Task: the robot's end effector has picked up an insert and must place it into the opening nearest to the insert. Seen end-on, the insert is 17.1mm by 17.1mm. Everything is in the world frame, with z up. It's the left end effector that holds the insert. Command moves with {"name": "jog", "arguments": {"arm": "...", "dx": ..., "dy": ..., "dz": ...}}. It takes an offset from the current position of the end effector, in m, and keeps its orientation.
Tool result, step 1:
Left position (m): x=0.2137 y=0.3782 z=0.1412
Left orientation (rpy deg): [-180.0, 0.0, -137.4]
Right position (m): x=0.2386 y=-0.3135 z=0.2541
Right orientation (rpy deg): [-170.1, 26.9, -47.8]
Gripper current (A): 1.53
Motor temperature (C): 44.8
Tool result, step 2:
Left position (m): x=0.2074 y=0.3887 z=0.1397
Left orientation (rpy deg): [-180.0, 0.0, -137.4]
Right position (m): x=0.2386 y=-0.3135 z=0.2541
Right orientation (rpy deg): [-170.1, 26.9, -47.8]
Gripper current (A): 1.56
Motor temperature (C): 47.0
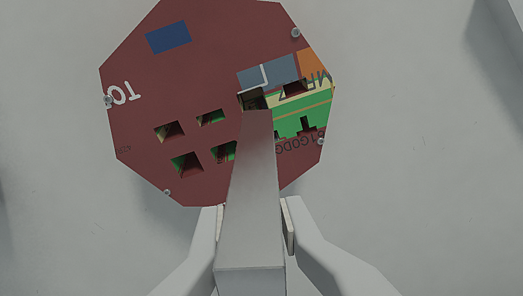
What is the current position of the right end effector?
x=0.2386 y=-0.3135 z=0.2541
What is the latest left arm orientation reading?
[-180.0, 0.0, -137.4]
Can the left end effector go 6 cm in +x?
{"name": "jog", "arguments": {"arm": "left", "dx": 0.0600, "dy": 0.0000, "dz": 0.0000}}
